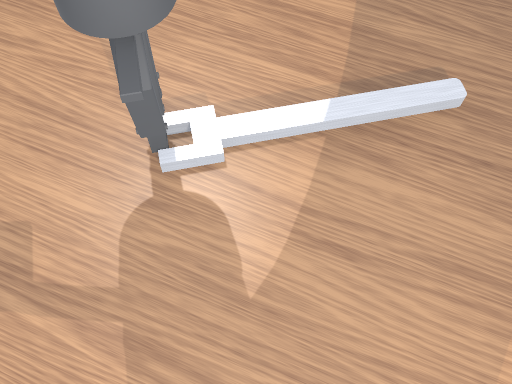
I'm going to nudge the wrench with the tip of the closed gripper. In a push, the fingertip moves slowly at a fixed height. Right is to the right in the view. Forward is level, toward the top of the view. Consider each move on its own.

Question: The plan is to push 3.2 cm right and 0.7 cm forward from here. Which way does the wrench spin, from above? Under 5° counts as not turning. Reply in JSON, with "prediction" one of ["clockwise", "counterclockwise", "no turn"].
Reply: {"prediction": "no turn"}

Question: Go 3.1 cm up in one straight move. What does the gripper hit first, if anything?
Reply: Nothing

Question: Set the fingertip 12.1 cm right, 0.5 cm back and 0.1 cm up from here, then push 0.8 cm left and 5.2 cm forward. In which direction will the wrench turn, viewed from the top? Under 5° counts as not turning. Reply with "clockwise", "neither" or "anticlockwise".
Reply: anticlockwise

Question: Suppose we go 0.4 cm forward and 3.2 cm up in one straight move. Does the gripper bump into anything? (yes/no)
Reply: no

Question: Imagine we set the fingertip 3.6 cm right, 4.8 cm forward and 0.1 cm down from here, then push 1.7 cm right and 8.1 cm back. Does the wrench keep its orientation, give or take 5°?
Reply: No.

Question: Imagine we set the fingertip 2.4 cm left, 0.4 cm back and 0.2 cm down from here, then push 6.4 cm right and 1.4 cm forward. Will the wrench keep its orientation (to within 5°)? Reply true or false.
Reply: true

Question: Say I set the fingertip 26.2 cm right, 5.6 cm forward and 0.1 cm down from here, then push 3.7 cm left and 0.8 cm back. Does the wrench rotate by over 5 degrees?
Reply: No.
